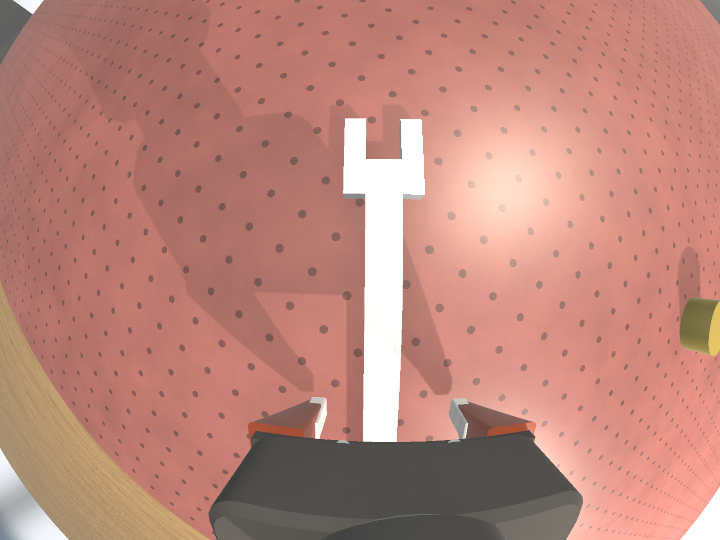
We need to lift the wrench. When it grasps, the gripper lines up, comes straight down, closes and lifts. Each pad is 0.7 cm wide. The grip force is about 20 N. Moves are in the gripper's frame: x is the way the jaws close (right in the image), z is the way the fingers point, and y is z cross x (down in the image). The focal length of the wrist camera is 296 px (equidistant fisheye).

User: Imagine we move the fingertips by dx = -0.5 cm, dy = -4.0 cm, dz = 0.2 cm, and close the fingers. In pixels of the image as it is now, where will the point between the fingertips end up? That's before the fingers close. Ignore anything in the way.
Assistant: [380, 325]

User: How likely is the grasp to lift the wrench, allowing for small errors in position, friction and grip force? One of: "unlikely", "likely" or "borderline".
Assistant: likely

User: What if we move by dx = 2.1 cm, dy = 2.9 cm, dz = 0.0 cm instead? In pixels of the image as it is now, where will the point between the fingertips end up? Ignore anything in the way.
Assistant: [426, 457]
